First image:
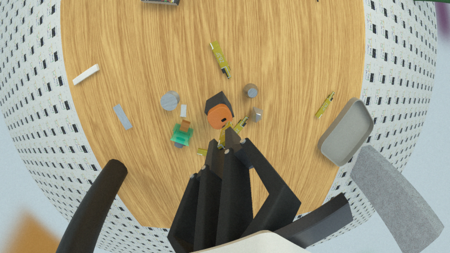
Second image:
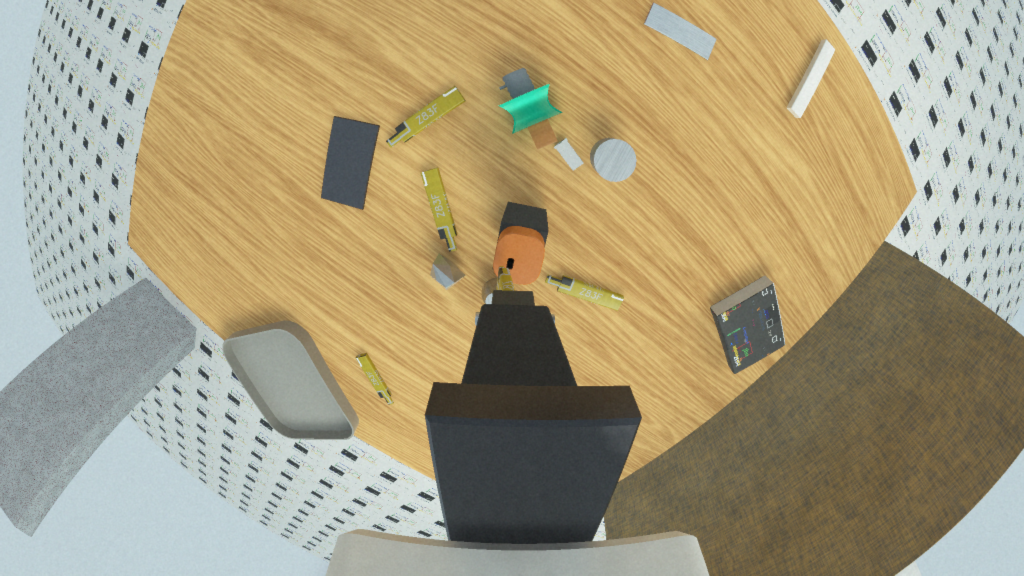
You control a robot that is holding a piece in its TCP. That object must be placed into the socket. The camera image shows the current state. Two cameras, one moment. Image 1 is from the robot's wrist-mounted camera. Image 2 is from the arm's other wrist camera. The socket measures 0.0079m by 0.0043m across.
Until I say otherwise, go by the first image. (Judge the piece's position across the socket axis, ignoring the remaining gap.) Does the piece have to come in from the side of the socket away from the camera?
Yes

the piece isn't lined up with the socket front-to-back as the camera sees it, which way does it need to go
forward, toward the camera

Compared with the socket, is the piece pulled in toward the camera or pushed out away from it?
Pushed out

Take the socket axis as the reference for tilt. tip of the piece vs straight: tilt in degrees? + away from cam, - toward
+8°

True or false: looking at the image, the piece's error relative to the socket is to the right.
True

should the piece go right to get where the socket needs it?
no

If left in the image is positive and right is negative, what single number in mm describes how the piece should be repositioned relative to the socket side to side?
+5.4 mm

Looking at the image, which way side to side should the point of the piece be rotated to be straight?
Left

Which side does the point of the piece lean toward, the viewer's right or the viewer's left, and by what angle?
The viewer's right, 6°

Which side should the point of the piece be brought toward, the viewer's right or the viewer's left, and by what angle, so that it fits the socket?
The viewer's left, 6°
